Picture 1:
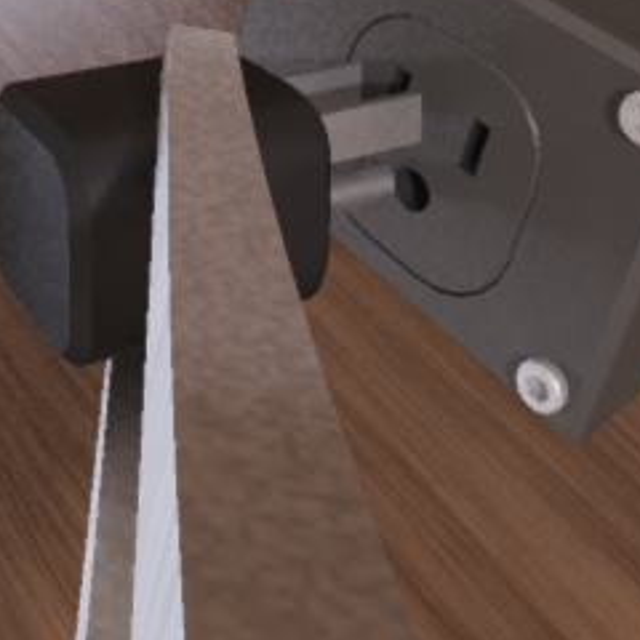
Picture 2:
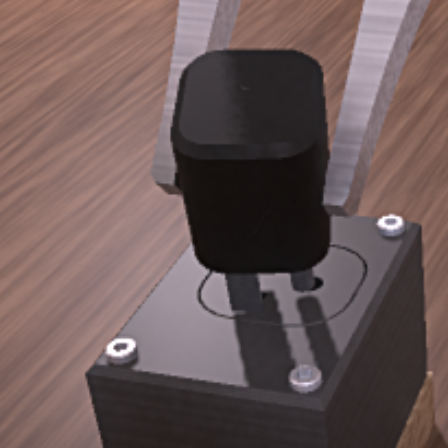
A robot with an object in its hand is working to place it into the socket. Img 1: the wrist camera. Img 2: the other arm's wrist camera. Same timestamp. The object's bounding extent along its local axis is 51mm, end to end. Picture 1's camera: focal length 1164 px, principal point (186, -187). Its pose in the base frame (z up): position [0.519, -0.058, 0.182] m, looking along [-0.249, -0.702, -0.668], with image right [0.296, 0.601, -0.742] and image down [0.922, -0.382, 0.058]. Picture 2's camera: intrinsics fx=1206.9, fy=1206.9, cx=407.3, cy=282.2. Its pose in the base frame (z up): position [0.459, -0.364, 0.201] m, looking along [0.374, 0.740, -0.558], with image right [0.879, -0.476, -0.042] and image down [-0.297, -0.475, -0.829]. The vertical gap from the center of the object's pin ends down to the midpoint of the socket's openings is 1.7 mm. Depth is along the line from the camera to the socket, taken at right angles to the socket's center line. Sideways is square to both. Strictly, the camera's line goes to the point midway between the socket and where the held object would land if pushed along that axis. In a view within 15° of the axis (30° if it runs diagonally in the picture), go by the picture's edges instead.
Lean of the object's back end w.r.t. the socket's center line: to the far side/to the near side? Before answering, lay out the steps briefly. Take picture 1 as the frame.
If it were straight, the object would be seen about 42° from end-on
It's seen about 55° from end-on
Its back end leans 55 - 42 = 13° to the far side, so its tip points to the near side
Final answer: far side

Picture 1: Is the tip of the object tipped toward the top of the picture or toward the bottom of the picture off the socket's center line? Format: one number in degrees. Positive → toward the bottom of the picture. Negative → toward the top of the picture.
7

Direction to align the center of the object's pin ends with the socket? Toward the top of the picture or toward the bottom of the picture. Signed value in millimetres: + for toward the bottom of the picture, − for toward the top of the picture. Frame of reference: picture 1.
3.6

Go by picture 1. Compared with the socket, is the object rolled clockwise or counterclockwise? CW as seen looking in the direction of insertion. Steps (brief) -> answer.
Across its tip, its midline runs from (386, 195) to (388, 76)
Matched to the socket, that would run from (375, 186) to (399, 84)
So it's rolled about 16° counterclockwise
Final answer: counterclockwise

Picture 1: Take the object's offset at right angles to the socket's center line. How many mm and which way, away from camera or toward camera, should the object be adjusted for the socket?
3.2 mm toward the camera.

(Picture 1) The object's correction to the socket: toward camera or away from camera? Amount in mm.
Toward camera, 3.2 mm.
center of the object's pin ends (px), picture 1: (387, 136)
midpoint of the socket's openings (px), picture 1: (423, 153)
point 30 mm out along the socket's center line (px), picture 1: (263, 220)
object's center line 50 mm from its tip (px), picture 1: (29, 219)
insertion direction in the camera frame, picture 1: [0.74, -0.06, 0.67]
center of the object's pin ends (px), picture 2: (274, 285)
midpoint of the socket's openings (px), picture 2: (283, 280)
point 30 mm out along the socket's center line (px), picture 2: (268, 153)
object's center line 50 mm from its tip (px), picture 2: (247, 97)
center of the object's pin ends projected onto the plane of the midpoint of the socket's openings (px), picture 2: (275, 292)
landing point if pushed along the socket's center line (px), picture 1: (395, 133)
